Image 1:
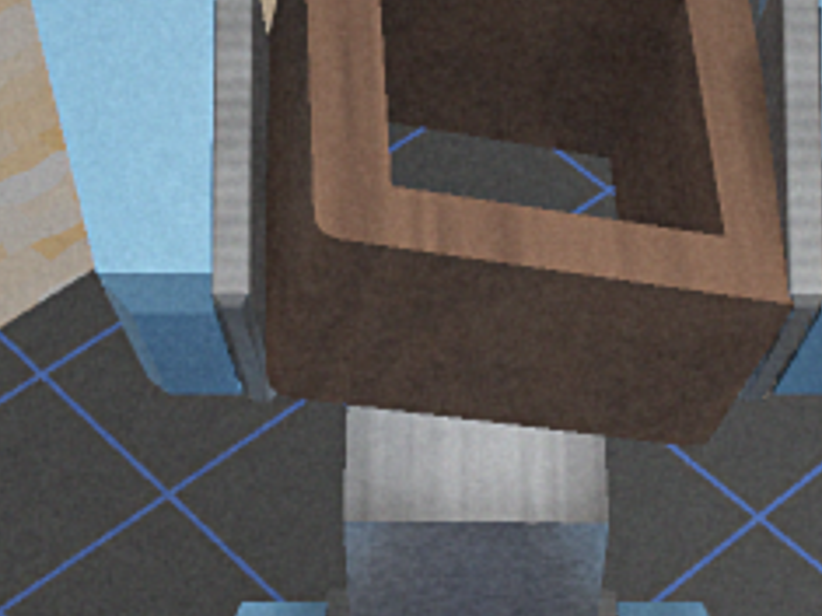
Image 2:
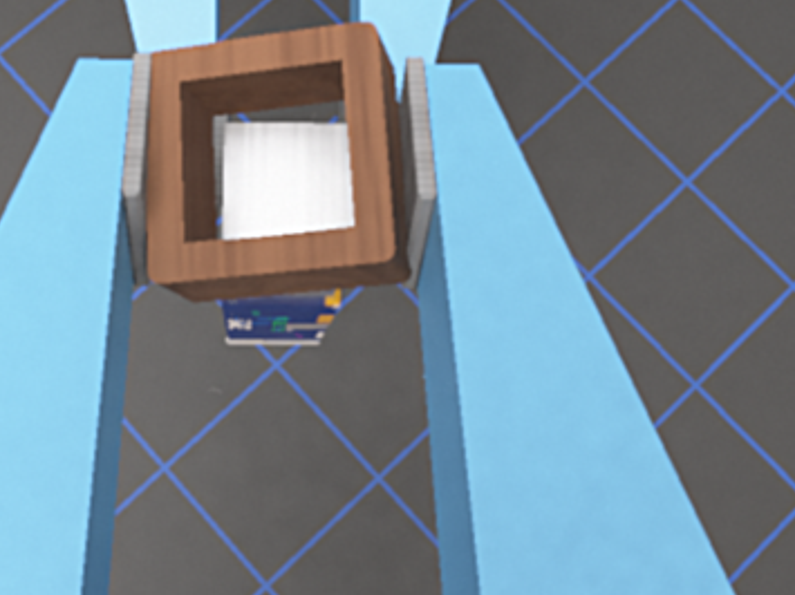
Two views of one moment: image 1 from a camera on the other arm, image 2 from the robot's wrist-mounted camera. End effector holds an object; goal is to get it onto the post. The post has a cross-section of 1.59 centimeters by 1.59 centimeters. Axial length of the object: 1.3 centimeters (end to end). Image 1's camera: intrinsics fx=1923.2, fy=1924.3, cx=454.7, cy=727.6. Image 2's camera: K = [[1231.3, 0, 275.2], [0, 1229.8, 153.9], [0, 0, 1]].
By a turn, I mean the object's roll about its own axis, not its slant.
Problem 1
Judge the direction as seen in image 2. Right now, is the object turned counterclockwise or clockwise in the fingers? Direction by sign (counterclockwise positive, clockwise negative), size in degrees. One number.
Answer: 3

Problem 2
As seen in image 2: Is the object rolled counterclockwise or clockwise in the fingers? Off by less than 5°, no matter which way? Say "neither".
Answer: neither
